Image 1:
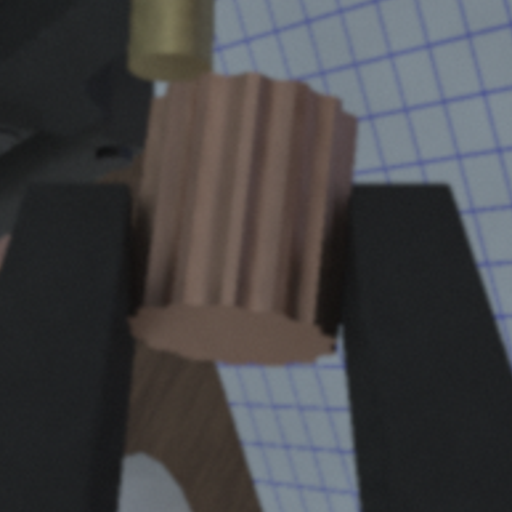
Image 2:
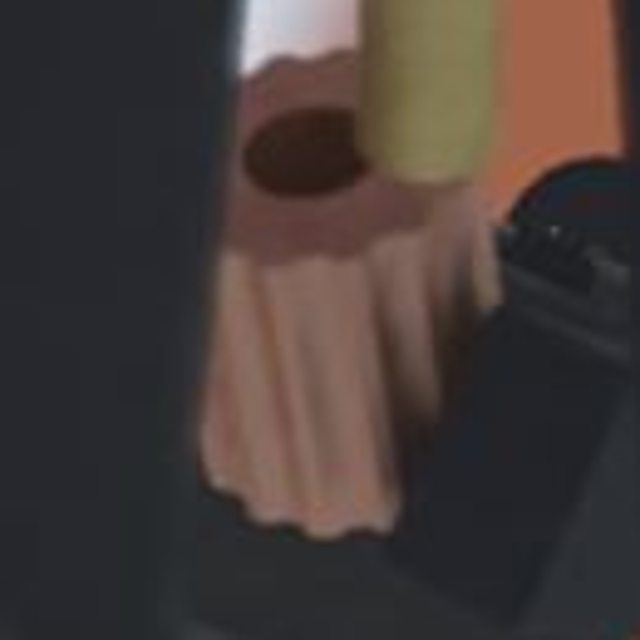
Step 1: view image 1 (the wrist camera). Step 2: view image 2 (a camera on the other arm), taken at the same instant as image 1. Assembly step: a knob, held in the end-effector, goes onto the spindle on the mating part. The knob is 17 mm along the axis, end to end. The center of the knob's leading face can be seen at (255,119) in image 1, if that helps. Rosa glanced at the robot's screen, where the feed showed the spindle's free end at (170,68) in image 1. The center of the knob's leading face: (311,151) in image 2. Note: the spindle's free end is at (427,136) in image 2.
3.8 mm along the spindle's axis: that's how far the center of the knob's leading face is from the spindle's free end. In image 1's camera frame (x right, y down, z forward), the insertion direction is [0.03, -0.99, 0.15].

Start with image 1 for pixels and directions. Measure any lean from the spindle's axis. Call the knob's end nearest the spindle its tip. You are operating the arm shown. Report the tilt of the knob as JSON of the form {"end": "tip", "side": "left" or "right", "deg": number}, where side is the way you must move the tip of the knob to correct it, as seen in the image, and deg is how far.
{"end": "tip", "side": "left", "deg": 5}

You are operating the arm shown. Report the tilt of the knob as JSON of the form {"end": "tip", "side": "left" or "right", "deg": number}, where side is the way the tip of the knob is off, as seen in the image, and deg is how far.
{"end": "tip", "side": "right", "deg": 5}

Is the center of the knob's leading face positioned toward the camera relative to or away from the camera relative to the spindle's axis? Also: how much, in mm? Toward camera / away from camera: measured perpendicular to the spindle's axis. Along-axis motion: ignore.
0 mm

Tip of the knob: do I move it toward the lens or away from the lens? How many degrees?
Toward the lens, 6°

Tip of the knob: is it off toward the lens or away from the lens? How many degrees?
Away from the lens, 6°

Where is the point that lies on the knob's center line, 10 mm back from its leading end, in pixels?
(240,243)

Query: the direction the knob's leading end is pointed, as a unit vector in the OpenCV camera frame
[0.11, -0.96, 0.25]

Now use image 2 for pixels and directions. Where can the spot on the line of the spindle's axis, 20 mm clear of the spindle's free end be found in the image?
(420,466)

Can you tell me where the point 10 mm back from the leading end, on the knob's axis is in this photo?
(338,308)

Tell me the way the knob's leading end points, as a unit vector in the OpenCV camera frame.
[-0.11, -0.85, -0.52]

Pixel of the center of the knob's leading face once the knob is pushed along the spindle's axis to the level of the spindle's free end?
(311,85)

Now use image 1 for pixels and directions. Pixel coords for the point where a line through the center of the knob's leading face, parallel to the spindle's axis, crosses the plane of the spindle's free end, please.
(256,71)

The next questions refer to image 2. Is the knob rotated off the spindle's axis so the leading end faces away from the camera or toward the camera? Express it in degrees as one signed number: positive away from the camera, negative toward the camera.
-2

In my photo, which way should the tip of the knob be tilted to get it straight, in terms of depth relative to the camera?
Away from the camera
